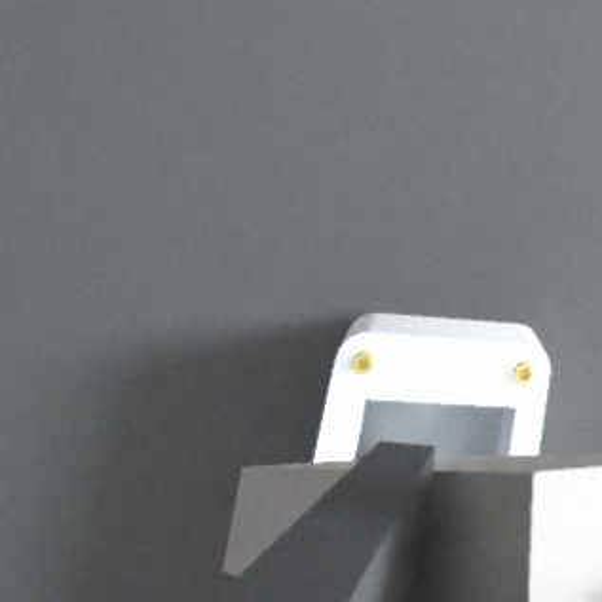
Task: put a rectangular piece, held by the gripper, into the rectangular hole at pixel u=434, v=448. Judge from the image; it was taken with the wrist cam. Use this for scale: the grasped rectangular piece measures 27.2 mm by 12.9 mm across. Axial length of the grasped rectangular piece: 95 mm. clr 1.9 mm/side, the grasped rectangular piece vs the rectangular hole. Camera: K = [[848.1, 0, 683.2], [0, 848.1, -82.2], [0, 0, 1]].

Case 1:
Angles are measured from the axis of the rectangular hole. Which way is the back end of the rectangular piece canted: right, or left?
It's canted right.
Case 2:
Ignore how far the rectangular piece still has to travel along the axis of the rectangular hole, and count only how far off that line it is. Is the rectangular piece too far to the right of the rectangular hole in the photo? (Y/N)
N
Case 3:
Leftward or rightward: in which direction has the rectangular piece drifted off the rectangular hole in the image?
Leftward
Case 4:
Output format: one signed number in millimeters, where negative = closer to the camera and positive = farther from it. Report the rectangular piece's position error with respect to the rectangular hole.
-2.3
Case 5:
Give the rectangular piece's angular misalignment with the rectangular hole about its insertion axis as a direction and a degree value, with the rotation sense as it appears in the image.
anticlockwise 2 deg
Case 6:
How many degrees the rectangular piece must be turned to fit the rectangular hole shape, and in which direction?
2° clockwise
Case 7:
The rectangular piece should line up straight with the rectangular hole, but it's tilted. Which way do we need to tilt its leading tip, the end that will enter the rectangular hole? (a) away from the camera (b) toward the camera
b
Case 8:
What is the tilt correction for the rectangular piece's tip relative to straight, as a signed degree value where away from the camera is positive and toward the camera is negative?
-16°
